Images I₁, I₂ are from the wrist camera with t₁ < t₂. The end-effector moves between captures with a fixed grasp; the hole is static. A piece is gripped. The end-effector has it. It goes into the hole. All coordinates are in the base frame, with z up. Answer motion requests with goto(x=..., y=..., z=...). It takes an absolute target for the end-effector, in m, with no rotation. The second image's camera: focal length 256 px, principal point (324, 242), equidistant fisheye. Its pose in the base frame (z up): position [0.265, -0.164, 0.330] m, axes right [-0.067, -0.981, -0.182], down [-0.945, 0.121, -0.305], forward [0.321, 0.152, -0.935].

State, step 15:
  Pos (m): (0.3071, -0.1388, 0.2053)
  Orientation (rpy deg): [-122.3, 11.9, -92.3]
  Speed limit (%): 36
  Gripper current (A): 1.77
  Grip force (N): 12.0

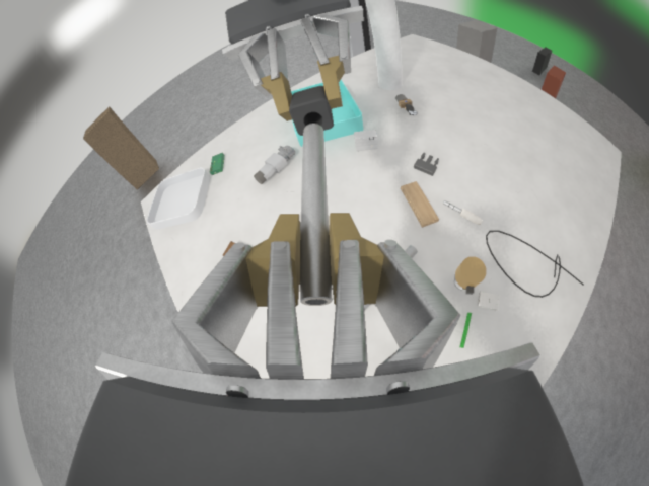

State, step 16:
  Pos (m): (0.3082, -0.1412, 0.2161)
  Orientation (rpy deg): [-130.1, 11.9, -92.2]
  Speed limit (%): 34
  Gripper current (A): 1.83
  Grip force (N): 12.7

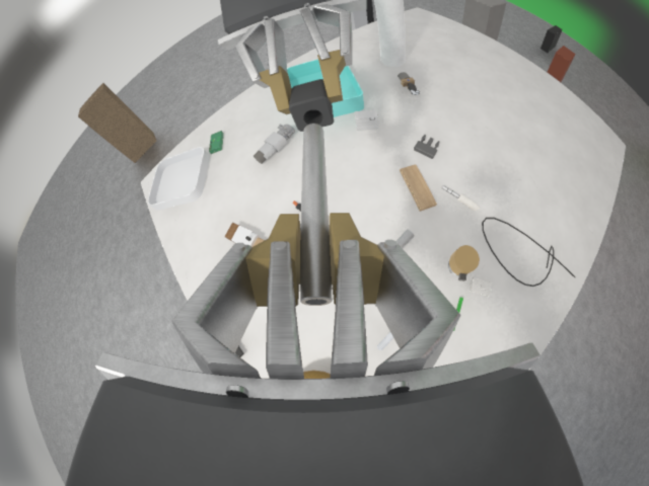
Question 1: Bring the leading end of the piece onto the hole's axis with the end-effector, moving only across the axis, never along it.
goto(x=0.3082, y=-0.1411, z=0.2162)
